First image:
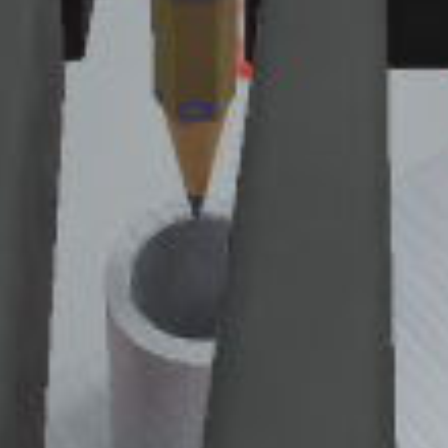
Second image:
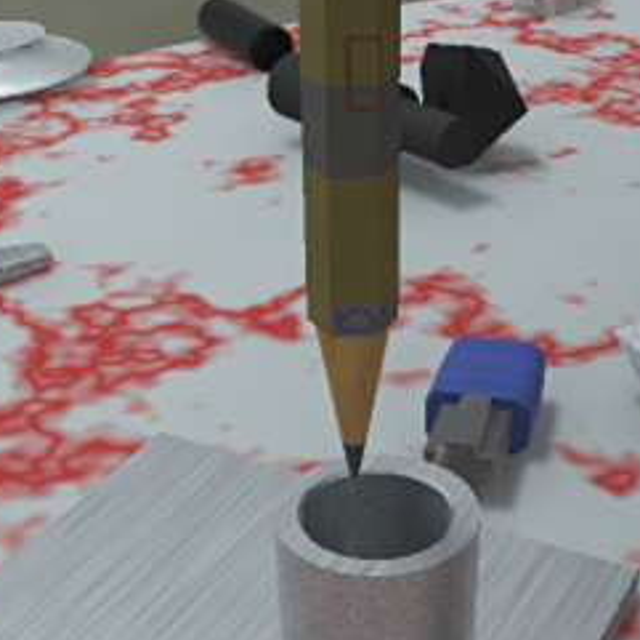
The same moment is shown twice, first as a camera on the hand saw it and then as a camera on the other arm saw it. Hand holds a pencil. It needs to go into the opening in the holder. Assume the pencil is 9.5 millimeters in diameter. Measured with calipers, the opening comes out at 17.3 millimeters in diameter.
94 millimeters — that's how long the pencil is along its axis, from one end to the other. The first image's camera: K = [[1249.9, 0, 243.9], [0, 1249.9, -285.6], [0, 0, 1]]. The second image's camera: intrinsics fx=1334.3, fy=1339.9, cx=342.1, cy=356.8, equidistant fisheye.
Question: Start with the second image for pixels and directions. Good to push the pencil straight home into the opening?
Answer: Yes. It's lined up and straight, so push it straight in.

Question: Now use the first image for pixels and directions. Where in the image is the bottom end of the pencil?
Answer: (196, 215)

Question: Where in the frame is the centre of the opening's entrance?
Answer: (202, 273)

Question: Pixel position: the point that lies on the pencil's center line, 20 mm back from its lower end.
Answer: (195, 93)

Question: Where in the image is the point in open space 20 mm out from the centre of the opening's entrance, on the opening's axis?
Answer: (203, 154)

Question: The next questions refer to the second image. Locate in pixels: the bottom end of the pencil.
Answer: (354, 475)

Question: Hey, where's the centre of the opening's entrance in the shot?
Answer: (376, 511)

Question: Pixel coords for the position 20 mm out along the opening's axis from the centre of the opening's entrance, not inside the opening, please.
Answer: (375, 357)

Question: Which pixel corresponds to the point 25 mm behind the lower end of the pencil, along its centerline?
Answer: (352, 270)

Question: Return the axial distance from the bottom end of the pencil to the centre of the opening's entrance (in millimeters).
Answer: 6 mm

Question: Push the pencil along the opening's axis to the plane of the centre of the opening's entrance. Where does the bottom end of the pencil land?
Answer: (355, 522)

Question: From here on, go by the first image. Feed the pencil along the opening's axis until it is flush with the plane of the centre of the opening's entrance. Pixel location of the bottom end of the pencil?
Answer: (196, 251)
